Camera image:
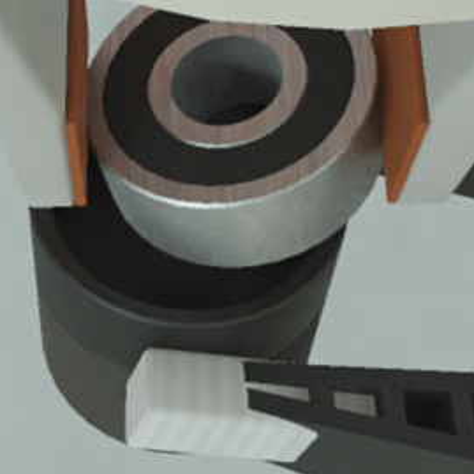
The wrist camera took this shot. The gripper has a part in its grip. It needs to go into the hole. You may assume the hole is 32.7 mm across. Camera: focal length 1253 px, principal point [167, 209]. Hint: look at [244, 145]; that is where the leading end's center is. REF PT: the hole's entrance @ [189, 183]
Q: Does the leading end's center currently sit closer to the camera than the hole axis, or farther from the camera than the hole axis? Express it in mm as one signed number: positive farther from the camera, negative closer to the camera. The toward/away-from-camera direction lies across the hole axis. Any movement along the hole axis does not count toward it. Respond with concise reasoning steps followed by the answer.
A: Leading end at [244, 145], hole at [189, 183]
Gap along the axis ≈ 6.1 mm
Pushed straight in, it lands at [239, 175]
Its miss has a component of 13.4 px farther from the camera
Scale that way ≈ 6.97 px/mm
Offset = 13.4 / 6.97 = 1.9 mm
Answer: 1.9
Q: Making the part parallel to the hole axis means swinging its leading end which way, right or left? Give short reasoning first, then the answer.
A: Leading end at [244, 145]
10 mm back along its center line: [229, 91]
If it were straight, that would be at [252, 90]
The difference has a component of 22.2 px left
At about 9.32 px/mm, that's 22.2 / 9.32 = 2.4 mm
Its back end leans asin(2.4 / 10) = 14° that way, so its leading end points right
Answer: left
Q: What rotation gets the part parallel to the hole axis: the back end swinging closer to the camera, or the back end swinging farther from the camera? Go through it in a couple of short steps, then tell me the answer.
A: Leading end at [244, 145]
10 mm back along its center line: [229, 91]
If it were straight, that would be at [252, 90]
The difference has a component of 2.5 px closer to the camera
At about 7.27 px/mm, that's 2.5 / 7.27 = 0.3 mm
Its back end leans asin(0.3 / 10) = 2° that way, so its leading end points farther from the camera
Answer: farther
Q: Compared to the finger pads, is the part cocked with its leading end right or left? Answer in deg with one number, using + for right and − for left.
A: 12
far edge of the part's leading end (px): [254, 37]
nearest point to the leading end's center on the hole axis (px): [192, 153]
